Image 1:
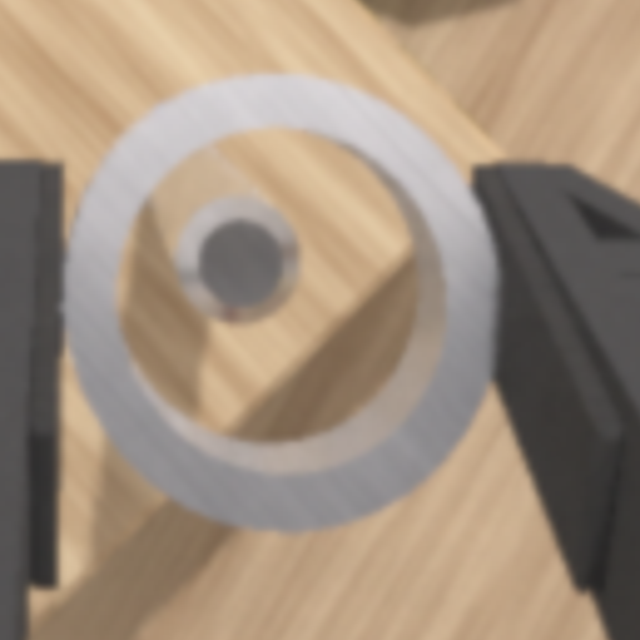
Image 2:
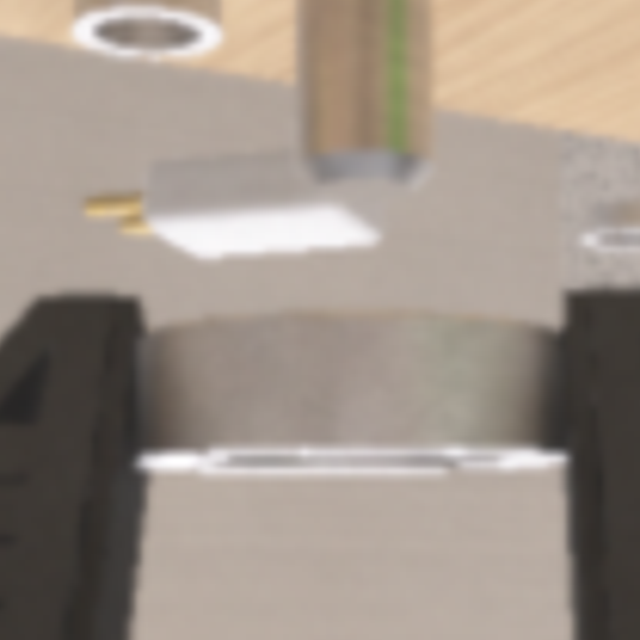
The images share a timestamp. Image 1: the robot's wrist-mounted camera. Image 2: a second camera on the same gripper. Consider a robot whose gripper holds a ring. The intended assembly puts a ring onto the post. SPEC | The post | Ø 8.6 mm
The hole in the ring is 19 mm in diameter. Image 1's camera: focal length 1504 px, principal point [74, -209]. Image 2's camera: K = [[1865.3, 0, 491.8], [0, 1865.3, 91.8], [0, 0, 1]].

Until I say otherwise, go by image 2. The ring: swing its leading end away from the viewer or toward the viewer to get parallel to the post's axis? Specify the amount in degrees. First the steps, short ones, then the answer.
If it were straight, the ring would be seen about 80° from end-on
It's seen about 84° from end-on
Its back end leans 84 - 80 = 4° away from the viewer, so its leading end points toward the viewer
=> 4° away

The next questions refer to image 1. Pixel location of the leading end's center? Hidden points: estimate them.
[265, 281]

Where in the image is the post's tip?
[240, 263]

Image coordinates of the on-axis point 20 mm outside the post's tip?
[280, 325]

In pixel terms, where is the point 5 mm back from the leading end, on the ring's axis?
[276, 291]

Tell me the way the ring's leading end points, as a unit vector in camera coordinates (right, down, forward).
[0.00, 0.20, 0.98]

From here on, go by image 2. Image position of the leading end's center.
[353, 336]

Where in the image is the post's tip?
[363, 190]

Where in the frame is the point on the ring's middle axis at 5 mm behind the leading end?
[353, 421]

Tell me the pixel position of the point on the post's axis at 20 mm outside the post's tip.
[362, 526]

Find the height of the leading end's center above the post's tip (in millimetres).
8.9

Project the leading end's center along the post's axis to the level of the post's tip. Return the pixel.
[354, 192]

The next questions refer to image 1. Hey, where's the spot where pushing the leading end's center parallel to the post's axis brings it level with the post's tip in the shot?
[249, 257]
